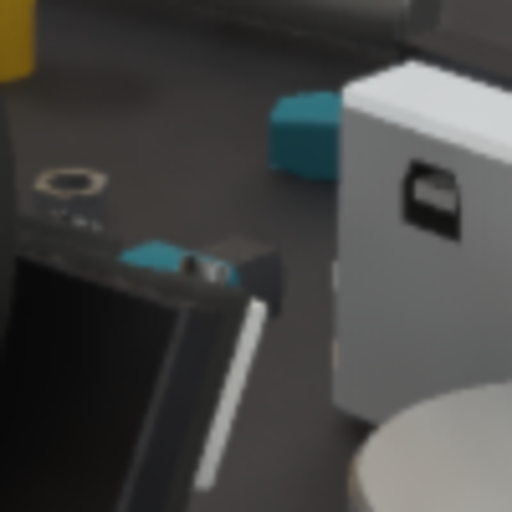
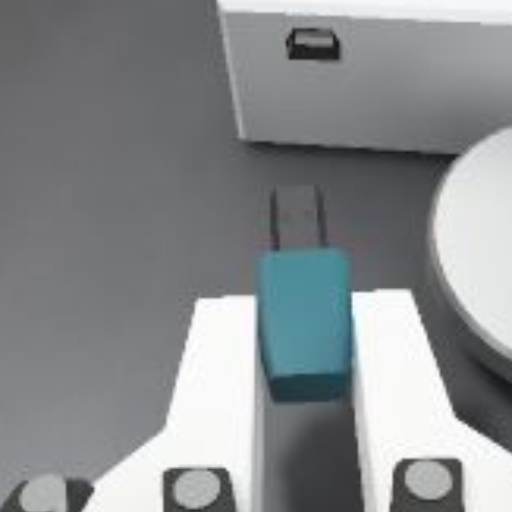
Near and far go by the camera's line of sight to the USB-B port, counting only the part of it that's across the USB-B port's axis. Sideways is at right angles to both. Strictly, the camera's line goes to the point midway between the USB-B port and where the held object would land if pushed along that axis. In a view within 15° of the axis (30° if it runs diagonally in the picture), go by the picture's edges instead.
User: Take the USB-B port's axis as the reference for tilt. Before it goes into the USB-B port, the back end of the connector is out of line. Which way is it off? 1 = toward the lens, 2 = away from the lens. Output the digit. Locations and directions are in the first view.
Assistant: 1
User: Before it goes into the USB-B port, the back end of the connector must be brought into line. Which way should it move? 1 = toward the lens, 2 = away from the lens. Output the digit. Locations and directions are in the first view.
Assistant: 2
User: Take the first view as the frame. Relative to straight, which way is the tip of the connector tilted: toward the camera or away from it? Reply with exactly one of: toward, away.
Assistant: away
